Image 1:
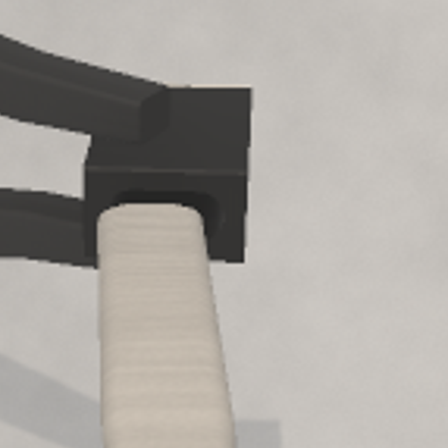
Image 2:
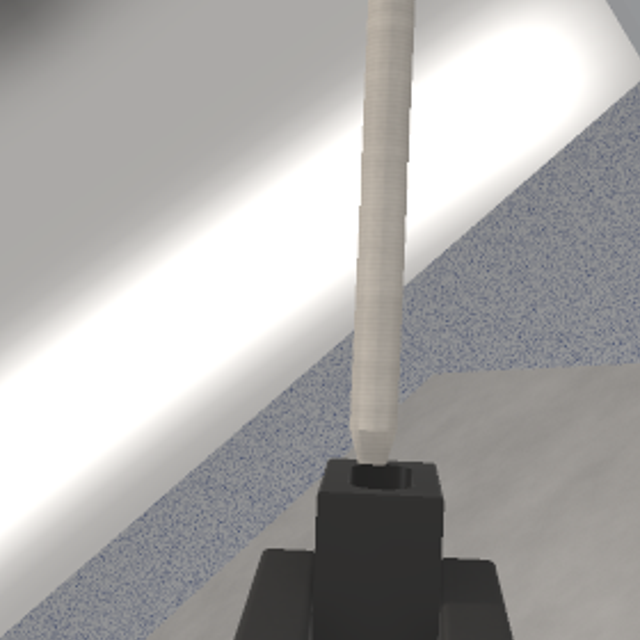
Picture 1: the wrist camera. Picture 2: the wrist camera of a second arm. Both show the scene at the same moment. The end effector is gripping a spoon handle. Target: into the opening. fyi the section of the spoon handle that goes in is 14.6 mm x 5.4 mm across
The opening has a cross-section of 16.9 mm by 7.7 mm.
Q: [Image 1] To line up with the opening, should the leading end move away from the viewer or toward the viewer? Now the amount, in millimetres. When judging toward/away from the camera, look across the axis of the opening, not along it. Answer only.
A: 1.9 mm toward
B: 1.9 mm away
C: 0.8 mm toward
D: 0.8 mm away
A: D
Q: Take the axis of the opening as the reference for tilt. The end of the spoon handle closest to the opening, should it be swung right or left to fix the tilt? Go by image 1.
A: It should be swung right.
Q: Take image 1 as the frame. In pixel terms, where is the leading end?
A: [148, 214]
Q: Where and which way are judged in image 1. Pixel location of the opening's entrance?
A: [164, 216]
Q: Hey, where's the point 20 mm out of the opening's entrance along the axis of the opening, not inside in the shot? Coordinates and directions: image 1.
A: [154, 276]
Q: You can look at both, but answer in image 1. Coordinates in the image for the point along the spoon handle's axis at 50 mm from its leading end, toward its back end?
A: [164, 387]
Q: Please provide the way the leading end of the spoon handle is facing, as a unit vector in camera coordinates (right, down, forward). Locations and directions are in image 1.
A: [0.00, -0.50, 0.87]
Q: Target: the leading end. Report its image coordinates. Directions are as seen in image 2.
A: [372, 462]
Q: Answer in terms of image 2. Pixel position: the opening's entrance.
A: [381, 476]
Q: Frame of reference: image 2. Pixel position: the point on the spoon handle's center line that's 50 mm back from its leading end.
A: [390, 42]
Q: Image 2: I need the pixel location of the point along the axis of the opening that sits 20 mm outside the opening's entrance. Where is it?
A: [388, 309]
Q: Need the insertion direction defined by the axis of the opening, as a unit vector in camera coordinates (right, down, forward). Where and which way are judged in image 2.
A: [-0.03, 1.00, 0.09]
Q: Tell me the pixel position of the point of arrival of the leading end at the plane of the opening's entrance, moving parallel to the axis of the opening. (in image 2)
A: [371, 478]
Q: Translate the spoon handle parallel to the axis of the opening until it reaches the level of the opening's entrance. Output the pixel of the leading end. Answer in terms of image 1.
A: [149, 208]
